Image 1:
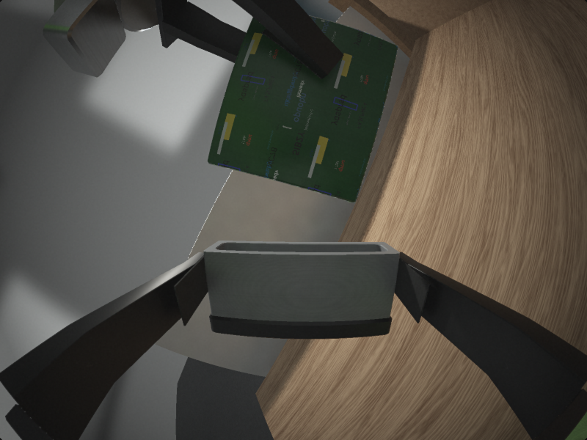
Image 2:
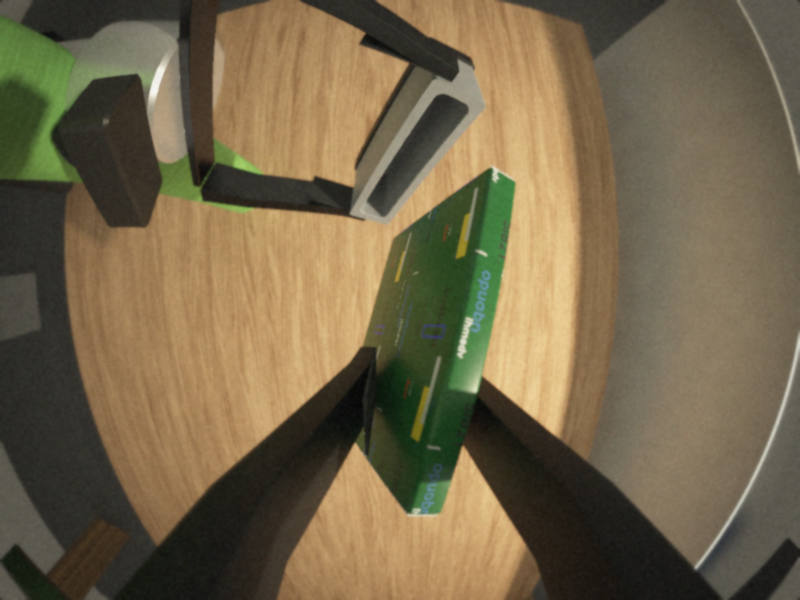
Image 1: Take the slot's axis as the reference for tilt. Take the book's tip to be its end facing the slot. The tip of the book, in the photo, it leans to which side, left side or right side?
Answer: left
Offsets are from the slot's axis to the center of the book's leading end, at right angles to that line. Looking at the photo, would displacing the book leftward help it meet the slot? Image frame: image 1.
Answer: No
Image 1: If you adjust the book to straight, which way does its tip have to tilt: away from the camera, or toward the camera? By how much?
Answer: Toward the camera, 9 degrees
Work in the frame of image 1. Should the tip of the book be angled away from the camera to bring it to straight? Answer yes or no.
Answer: no
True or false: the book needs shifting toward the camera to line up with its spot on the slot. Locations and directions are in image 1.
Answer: True
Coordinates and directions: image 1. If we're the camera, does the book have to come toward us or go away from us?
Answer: toward us
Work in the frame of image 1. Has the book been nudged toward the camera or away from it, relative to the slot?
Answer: Away from it
